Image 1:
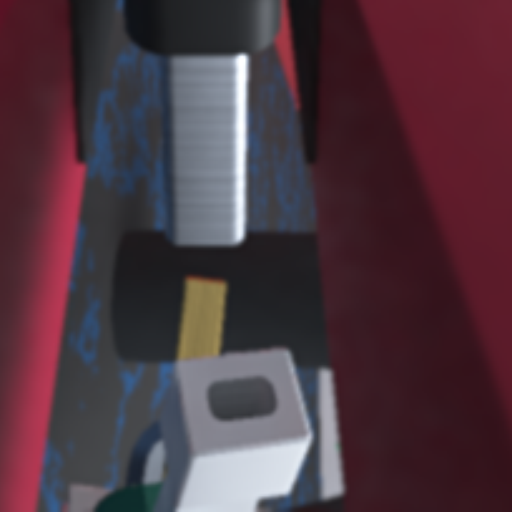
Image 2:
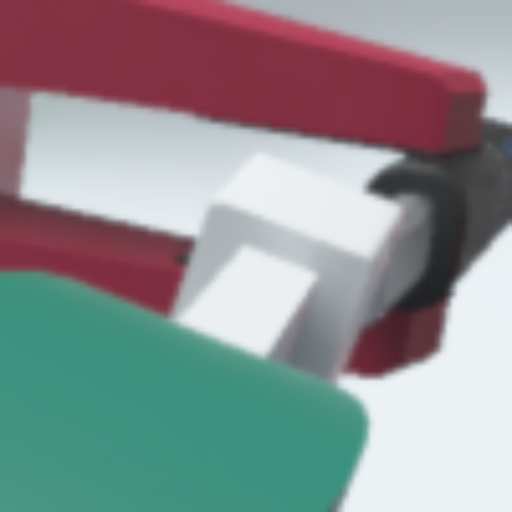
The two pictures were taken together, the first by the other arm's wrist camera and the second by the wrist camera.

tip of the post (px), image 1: [204, 225]
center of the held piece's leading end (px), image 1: [242, 398]
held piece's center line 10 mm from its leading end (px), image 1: [222, 456]
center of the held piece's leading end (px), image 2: [295, 275]
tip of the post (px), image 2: [359, 276]
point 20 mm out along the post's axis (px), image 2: [302, 322]
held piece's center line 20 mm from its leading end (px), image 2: [201, 408]
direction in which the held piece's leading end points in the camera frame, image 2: [0.35, -0.41, 0.84]
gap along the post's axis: 24.4 mm
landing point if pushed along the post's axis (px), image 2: [366, 226]
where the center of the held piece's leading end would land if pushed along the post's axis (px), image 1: [245, 227]
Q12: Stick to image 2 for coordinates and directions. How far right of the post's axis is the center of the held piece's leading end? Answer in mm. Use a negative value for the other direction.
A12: +0.3
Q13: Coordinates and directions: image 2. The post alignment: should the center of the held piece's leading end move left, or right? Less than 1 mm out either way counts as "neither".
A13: neither
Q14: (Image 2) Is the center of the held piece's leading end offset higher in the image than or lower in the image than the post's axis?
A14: higher
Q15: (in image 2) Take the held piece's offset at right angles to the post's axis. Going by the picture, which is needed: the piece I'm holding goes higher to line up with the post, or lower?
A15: lower
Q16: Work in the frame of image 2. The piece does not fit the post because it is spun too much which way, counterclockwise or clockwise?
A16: clockwise
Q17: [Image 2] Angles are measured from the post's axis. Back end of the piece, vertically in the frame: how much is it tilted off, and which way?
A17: 11°, down
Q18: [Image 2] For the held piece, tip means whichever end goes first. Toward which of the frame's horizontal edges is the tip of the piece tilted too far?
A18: Toward the top edge
